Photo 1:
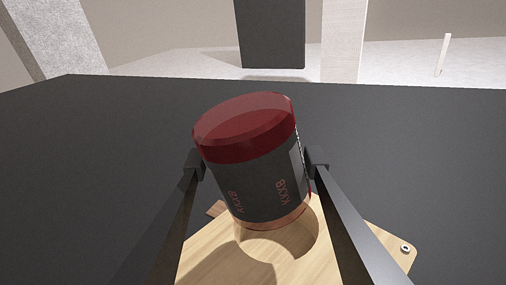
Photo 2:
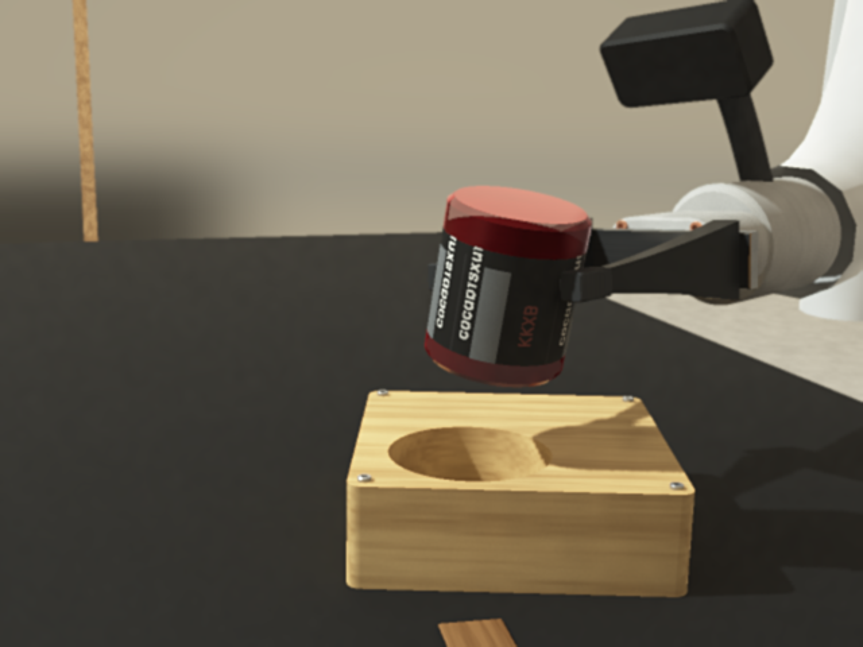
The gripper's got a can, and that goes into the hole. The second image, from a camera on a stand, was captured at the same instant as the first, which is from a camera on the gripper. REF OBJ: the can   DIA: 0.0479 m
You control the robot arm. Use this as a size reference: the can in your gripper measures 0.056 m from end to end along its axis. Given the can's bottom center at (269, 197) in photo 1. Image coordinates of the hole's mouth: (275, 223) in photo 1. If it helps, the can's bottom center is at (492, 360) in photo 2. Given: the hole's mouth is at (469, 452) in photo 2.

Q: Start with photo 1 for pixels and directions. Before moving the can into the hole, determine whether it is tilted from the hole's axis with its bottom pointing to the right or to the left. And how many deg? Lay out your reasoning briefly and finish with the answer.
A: Bottom at (269, 197)
50 mm back along its center line: (242, 122)
If it were straight, that would be at (261, 119)
The difference has a component of 19.2 px to the left
At about 2.13 px/mm, that's 19.2 / 2.13 = 9.0 mm
Its rear end leans asin(9.0 / 50) = 10° that way, so its bottom points to the right
=> 10 degrees right
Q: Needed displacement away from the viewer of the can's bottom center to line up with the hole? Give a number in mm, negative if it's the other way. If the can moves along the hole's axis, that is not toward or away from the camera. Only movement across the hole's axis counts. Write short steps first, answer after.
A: Photo 1: bottom at (269, 197), hole at (275, 223)
Photo 2: bottom at (492, 360), hole at (469, 452)
Let g be the gap along the axis, d the offset away from photo 1's camera, and s the offset to the right in photo 1
s ≈ -1.9 mm
In photo 1 it looks 14.0 mm out along the axis: 0.64 g + 0.77 d + 0.01 s = 14.0
In photo 2 it looks 31.7 mm out along the axis: 0.94 g - 0.25 d + 0.22 s = 31.7
Solving: g = 31.9 mm, d = -8.3 mm
=> 8.3
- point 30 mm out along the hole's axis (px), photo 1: (272, 189)
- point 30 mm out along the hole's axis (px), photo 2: (472, 368)
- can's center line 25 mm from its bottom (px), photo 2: (504, 292)
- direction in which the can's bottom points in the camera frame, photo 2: [-0.15, 0.93, 0.34]
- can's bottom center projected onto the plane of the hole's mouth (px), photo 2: (489, 448)
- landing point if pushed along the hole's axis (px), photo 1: (273, 233)
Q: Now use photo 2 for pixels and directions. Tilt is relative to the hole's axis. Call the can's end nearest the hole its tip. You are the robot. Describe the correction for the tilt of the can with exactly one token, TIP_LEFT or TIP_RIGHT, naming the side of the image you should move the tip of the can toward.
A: TIP_RIGHT
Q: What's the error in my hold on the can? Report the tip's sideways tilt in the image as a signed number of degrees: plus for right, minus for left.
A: -8°
